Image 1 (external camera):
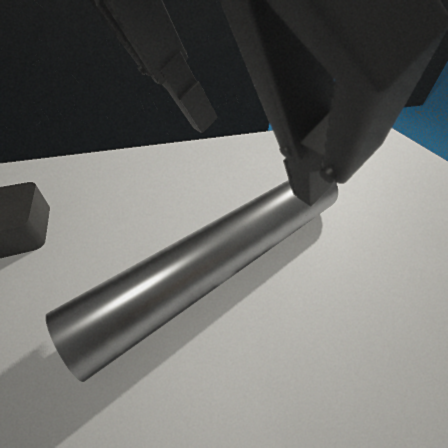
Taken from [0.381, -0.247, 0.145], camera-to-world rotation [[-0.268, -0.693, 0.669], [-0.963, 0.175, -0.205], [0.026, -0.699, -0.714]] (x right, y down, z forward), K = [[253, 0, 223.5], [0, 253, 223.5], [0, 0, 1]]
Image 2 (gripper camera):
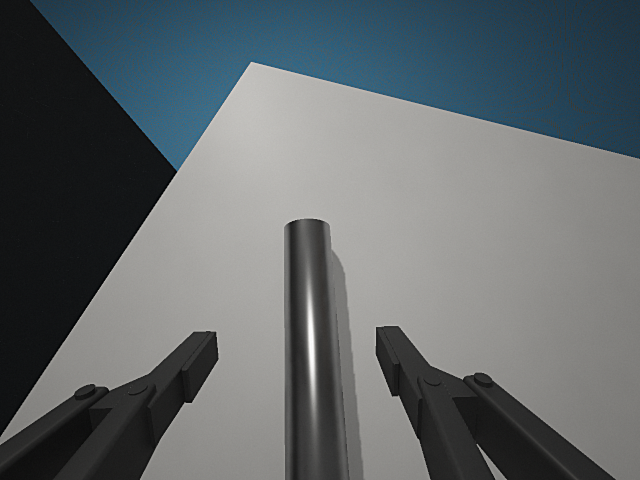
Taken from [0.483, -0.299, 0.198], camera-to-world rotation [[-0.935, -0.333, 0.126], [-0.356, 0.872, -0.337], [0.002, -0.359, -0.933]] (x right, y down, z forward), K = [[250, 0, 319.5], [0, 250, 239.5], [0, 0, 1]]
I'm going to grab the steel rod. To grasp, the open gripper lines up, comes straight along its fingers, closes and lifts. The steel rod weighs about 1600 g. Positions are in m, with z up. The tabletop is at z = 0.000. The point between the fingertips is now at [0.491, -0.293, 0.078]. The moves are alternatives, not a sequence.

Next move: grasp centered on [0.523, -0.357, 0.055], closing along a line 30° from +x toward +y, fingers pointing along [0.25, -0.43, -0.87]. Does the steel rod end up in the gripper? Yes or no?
No

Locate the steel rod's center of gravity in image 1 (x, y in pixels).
[226, 245]

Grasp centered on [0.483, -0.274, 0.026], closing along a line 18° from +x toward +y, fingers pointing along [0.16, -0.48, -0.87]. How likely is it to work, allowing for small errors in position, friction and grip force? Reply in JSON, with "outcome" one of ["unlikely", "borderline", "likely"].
{"outcome": "borderline"}
